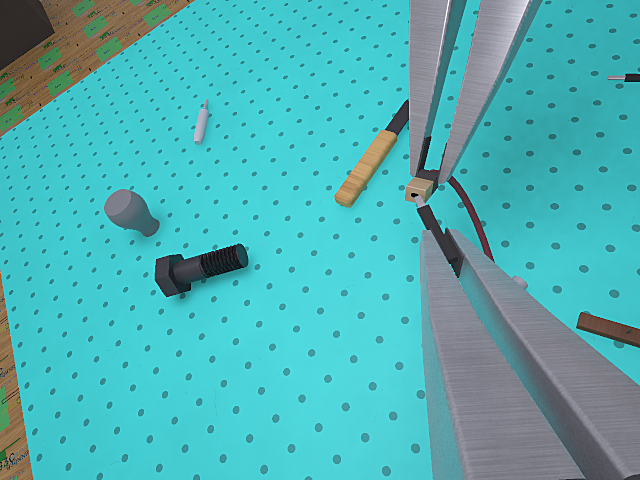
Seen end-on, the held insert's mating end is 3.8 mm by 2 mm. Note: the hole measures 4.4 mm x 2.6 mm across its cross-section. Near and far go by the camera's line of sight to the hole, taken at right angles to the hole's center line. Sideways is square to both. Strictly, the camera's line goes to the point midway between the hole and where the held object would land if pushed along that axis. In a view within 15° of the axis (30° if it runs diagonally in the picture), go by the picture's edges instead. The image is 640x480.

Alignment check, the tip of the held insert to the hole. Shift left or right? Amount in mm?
Left, 1.7 mm
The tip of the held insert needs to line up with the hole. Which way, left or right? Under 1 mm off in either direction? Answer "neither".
Left
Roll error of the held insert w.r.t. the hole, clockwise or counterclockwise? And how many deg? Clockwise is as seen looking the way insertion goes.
Unclear from this view: somewhere between 9° clockwise and 27° counterclockwise. A closer look or another angle would help.
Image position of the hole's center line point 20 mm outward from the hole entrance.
(400, 212)
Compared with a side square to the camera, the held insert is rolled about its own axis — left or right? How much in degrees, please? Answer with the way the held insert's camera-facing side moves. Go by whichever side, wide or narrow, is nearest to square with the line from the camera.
Unclear from this view: somewhere between 19° left and 16° right. A closer look or another angle would help.
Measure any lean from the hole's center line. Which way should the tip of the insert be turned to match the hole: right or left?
Right
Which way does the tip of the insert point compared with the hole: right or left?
Left
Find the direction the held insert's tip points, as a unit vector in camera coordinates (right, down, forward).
[-0.06, -0.57, 0.82]
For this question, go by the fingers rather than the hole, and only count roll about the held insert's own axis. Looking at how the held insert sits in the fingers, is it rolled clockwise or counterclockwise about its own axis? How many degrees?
Unclear from this view: probably between 11° counterclockwise and 46° counterclockwise. A closer look or another angle would help.
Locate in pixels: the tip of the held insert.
(417, 197)
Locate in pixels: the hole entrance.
(414, 195)
